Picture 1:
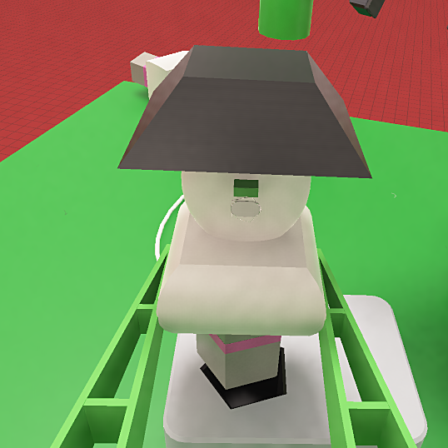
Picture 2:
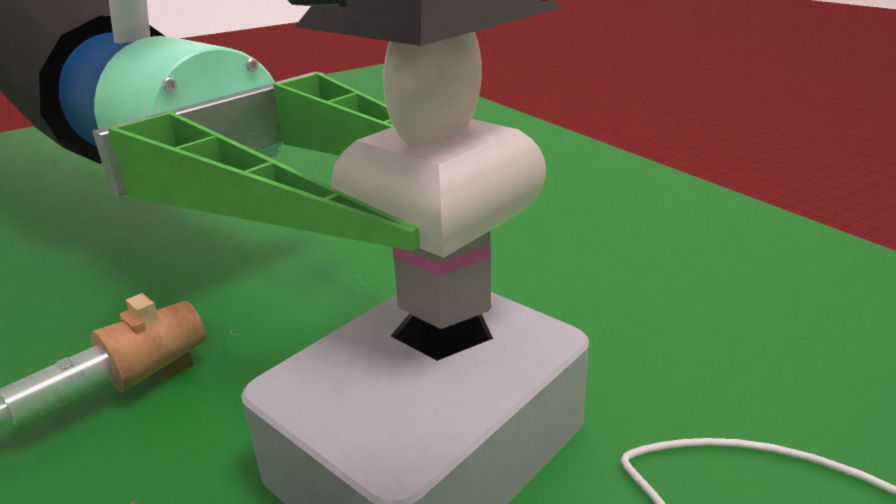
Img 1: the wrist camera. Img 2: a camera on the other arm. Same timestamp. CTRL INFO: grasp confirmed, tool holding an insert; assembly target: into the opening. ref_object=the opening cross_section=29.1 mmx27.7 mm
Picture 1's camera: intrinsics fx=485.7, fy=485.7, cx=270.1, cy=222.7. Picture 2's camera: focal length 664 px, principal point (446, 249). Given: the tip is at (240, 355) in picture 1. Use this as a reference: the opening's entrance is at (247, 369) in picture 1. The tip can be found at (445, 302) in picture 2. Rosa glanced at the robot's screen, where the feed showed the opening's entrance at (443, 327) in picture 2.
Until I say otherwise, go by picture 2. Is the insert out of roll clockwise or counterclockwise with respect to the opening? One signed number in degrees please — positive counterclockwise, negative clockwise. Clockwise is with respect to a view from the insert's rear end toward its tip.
0

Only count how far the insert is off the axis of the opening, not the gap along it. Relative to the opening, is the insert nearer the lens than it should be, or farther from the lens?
Farther

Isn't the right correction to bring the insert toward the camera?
Yes

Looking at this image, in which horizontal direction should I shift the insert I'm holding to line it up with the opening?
To the left.

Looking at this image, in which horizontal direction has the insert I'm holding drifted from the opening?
To the right.
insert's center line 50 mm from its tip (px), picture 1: (244, 239)
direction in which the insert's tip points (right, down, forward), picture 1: [-0.06, 0.81, 0.59]
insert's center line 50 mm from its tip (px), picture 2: (438, 146)
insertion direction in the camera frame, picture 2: [0.04, 0.88, 0.48]
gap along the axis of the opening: 8 mm
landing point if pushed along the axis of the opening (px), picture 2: (447, 323)
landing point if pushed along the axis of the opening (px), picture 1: (240, 370)
